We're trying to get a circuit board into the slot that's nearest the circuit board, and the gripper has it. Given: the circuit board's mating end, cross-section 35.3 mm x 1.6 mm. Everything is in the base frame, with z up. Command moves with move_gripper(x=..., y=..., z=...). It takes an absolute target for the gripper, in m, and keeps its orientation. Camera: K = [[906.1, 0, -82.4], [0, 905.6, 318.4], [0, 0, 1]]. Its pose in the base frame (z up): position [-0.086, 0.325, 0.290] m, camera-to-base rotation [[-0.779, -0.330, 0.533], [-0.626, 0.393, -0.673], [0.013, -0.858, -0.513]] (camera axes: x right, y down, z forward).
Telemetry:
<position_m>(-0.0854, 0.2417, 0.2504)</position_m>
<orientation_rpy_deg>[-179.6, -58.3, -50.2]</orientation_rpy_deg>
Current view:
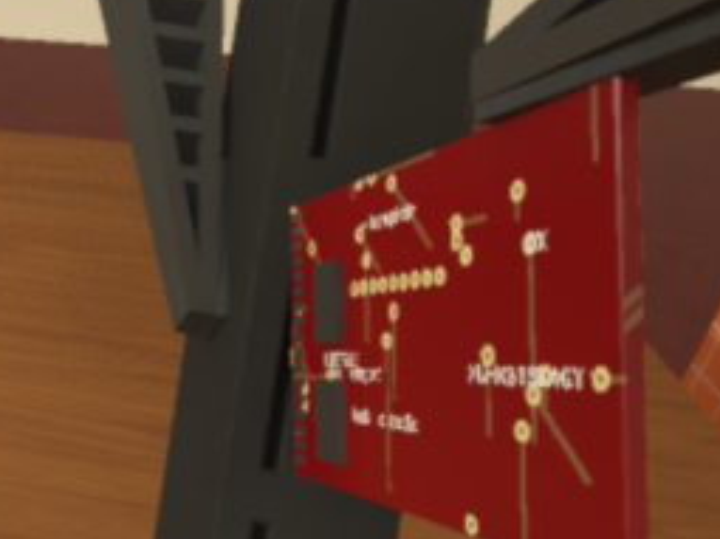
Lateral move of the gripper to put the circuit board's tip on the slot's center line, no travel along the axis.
move_gripper(x=-0.0855, y=0.2416, z=0.2504)

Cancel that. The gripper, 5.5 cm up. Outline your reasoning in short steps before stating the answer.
Now at (-0.0854, 0.2417, 0.2504)
Move by (0.0000, 0.0000, 0.0550)
x: -0.0854 + 0.0000 = -0.0854
y: 0.2417 + 0.0000 = 0.2417
z: 0.2504 + 0.0550 = 0.3054
Answer: move_gripper(x=-0.0854, y=0.2417, z=0.3054)
